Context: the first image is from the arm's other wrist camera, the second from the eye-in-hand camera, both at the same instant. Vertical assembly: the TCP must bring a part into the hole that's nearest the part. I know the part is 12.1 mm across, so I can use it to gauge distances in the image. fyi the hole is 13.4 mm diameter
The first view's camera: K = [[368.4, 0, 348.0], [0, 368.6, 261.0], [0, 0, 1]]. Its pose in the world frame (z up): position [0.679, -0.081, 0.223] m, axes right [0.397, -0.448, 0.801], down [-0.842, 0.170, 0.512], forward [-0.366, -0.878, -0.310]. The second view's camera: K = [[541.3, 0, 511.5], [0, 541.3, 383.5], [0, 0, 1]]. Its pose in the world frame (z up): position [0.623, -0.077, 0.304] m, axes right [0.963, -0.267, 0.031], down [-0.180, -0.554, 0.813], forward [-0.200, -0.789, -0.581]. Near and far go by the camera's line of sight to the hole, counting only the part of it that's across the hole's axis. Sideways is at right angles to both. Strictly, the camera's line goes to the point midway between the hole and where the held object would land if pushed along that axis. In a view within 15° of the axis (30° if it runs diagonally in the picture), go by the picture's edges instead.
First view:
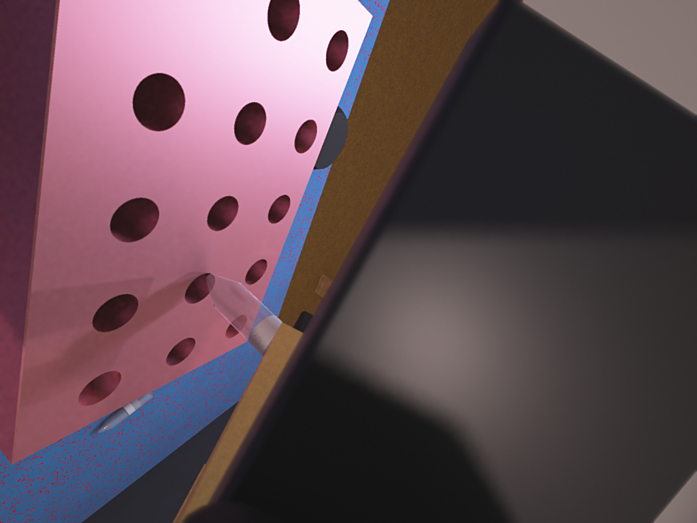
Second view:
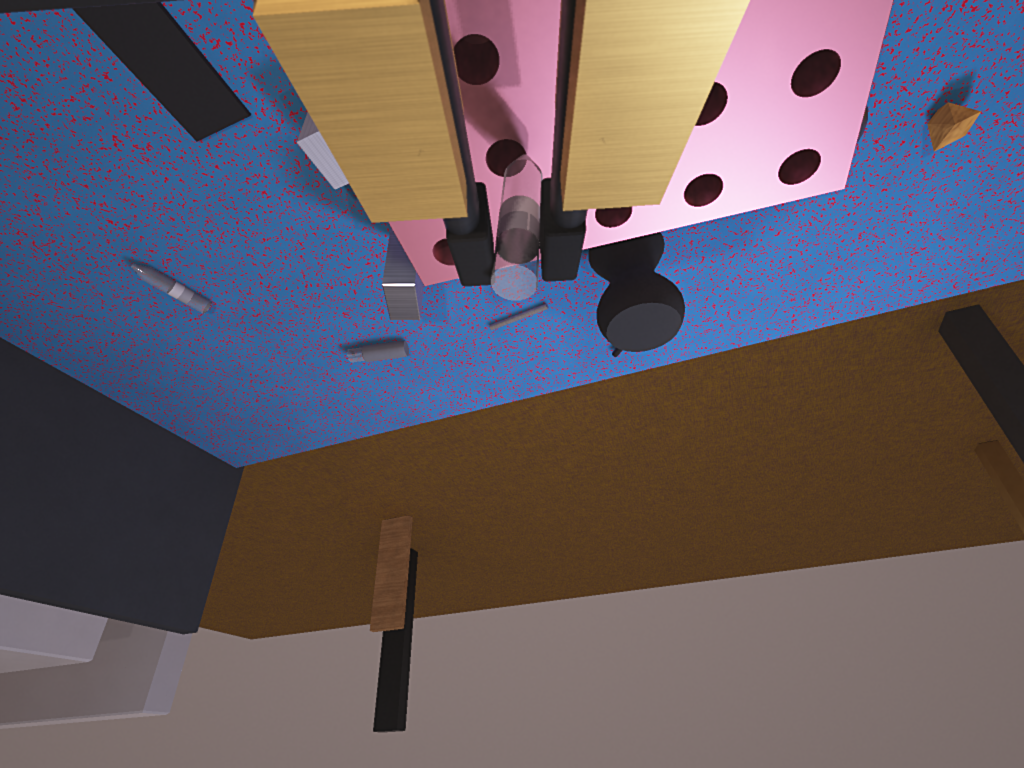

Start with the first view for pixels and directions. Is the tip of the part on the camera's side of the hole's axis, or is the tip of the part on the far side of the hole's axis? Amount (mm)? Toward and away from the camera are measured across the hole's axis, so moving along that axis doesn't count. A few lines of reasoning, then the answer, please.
The first view: tip at (209, 277), hole at (200, 288)
The second view: tip at (524, 158), hole at (506, 158)
Let g be the gap along the axis, d the offset away from the first view's camera, and s the offset downward in the first view
s ≈ -5.0 mm
In the first view it looks -0.4 mm out along the axis: 0.84 g + 0.55 d + 0.01 s = -0.4
In the second view it looks 6.0 mm across the axis (right is positive): -0.43 d - 0.9 s = 6.0
Solving: g = 1.9 mm, d = -3.5 mm
So: 3.5 mm to the camera's side

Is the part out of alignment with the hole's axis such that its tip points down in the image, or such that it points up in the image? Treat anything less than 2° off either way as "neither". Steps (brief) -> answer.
Tip at (209, 277)
30 mm back along its center line: (264, 330)
If it were straight, that would be at (270, 323)
The difference has a component of 8.9 px down in the image
At about 3.07 px/mm, that's 8.9 / 3.07 = 2.9 mm
Its rear end leans asin(2.9 / 30) = 6° that way, so its tip points up in the image
So: Up
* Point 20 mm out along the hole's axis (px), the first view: (238, 318)
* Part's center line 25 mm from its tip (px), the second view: (521, 205)
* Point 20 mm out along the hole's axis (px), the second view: (507, 196)
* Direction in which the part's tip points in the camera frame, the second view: [0.06, -0.79, 0.61]
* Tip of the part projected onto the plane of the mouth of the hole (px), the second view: (524, 155)
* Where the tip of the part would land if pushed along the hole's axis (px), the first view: (206, 274)

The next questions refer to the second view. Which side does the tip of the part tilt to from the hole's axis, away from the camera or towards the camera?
Away

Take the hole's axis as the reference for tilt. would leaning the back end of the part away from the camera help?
yes
